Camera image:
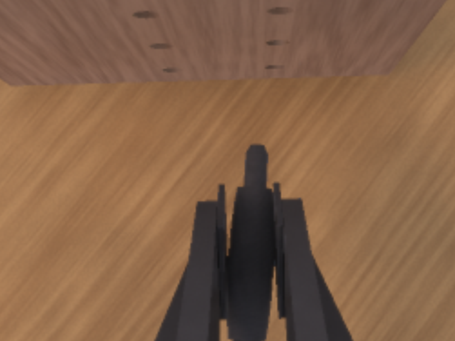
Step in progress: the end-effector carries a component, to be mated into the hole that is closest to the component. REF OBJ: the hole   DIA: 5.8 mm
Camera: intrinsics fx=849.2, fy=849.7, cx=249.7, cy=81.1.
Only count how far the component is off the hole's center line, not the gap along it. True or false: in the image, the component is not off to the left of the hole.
False

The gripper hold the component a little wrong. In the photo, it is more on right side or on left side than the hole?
Left side

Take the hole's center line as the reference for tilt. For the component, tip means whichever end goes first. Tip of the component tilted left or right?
Right

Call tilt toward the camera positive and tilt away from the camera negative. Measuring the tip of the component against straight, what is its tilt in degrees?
-5°

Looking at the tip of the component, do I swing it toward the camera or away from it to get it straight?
Toward

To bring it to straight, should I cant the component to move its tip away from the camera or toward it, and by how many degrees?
Tip toward the camera, 5°
